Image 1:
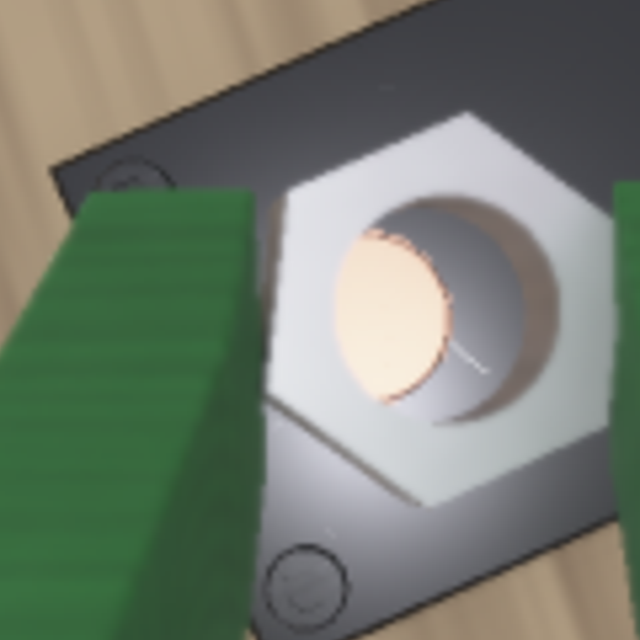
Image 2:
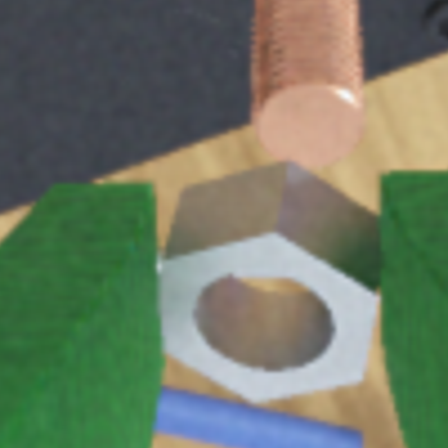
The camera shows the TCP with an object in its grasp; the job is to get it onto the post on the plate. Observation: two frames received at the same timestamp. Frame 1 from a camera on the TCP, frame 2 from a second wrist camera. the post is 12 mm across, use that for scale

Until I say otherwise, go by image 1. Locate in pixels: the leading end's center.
x=420, y=315
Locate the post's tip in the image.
x=364, y=318
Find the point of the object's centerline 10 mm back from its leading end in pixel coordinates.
x=448, y=308
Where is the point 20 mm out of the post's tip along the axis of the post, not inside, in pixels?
x=364, y=306
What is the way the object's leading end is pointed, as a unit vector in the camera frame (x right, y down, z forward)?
[-0.15, 0.09, 0.98]
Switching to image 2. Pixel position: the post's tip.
x=309, y=128
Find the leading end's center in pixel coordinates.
x=278, y=244
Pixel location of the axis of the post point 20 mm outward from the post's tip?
x=314, y=261
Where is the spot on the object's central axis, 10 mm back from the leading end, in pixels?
x=264, y=320
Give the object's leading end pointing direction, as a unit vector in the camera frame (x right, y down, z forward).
[0.16, -0.63, 0.76]
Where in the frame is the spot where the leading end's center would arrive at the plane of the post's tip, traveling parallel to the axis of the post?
x=277, y=125
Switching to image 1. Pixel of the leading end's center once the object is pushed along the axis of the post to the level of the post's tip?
x=414, y=324
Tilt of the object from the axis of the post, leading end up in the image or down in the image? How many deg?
0°
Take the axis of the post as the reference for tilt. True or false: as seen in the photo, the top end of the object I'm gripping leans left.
False
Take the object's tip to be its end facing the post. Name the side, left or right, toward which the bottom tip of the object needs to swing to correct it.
right
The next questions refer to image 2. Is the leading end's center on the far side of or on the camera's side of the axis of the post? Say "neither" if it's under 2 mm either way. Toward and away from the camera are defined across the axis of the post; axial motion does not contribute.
neither
